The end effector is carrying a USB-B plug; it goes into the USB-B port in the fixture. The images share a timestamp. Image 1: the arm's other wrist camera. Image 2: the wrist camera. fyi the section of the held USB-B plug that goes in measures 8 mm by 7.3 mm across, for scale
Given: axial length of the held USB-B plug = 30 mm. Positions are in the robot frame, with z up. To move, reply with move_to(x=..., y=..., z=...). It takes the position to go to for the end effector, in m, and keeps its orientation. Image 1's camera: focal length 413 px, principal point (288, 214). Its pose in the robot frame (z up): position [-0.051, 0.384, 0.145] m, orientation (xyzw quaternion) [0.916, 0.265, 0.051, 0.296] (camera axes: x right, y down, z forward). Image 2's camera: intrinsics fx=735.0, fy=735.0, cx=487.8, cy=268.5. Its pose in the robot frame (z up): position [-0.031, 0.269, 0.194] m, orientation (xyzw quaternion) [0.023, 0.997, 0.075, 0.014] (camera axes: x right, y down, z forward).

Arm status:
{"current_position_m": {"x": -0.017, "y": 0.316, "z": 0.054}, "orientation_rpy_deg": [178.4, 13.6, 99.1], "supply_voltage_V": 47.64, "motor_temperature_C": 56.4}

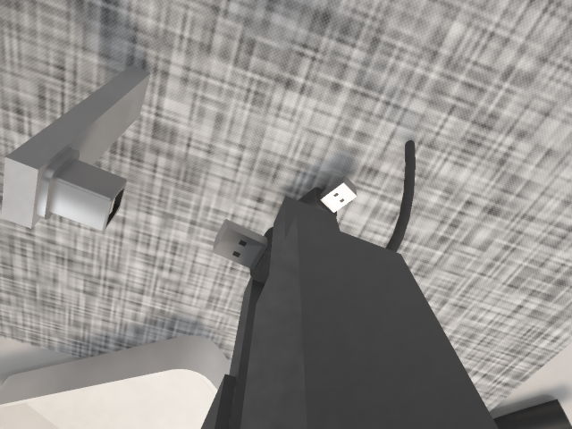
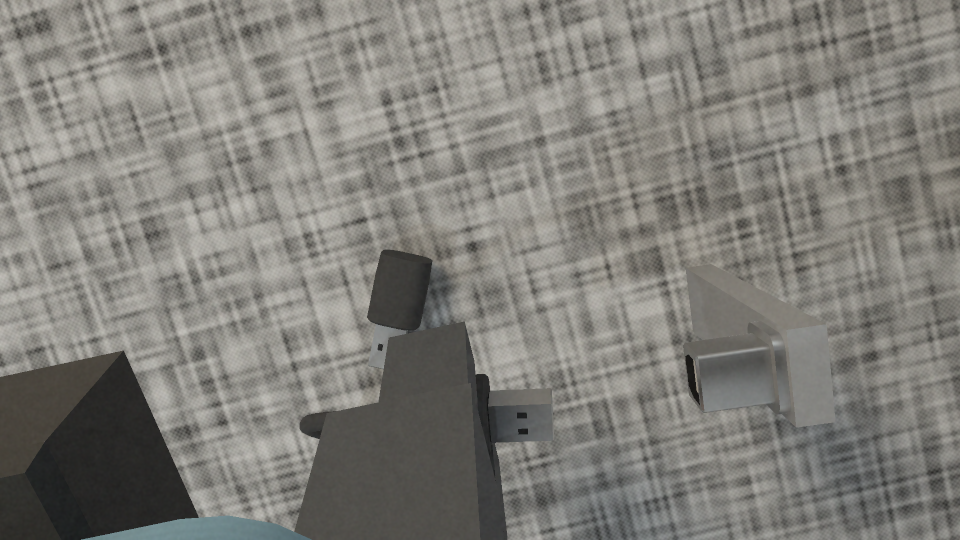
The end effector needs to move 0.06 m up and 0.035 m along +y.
move_to(x=-0.017, y=0.351, z=0.114)
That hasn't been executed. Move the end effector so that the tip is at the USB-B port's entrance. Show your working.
Now at {"x": -0.017, "y": 0.316, "z": 0.054}
Move by {"x": -0.026, "y": -0.006, "z": 0.001}
x: -0.017 - 0.026 = -0.043
y: 0.316 - 0.006 = 0.310
z: 0.054 + 0.001 = 0.055
So: move_to(x=-0.043, y=0.310, z=0.055)
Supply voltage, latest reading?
47.64 V
